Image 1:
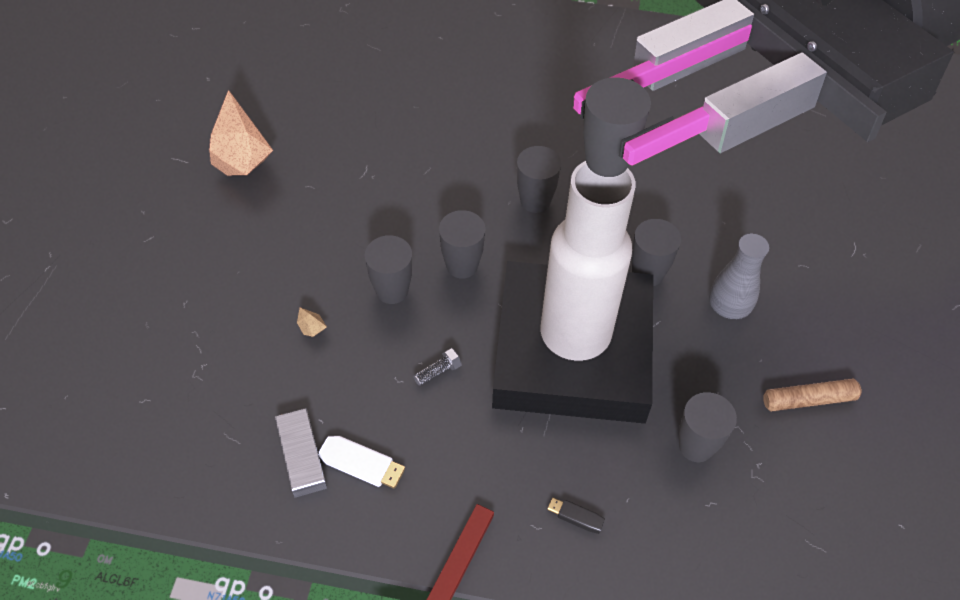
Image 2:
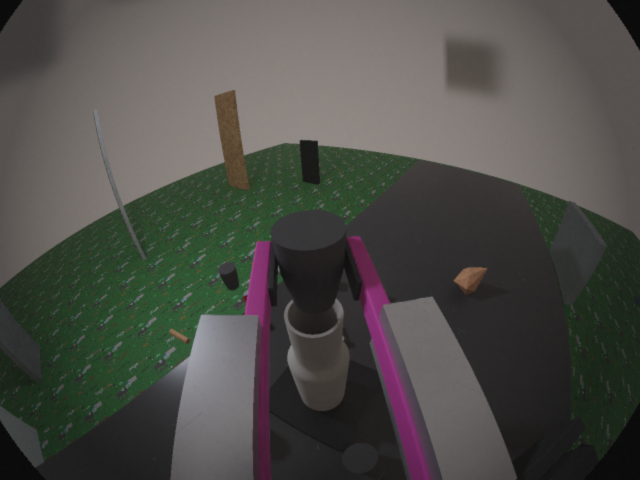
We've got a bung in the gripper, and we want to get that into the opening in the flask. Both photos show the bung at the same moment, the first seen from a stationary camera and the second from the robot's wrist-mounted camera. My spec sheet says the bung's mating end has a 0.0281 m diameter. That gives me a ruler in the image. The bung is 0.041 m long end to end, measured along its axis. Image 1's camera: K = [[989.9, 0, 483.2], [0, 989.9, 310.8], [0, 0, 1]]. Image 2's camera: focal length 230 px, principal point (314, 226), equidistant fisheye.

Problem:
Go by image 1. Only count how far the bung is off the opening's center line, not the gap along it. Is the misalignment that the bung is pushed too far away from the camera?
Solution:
Yes

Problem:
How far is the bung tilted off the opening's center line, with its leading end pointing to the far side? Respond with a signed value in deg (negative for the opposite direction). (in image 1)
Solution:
0
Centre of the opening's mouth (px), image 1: (603, 182)
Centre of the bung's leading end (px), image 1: (607, 160)
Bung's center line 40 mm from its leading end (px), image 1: (618, 101)
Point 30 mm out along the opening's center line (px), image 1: (610, 141)
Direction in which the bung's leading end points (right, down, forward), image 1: [-0.02, 0.55, 0.84]
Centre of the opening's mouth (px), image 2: (313, 312)
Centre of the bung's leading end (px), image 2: (314, 297)
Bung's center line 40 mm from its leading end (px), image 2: (308, 229)
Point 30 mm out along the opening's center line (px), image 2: (309, 273)
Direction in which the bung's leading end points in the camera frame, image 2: [0.06, 0.86, 0.51]
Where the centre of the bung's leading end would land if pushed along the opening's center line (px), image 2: (316, 314)
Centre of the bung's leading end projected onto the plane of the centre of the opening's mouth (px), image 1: (603, 179)

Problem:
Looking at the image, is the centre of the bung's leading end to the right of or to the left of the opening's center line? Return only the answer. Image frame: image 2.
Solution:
Right

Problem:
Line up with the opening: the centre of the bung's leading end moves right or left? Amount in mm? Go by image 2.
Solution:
Left, 1 mm
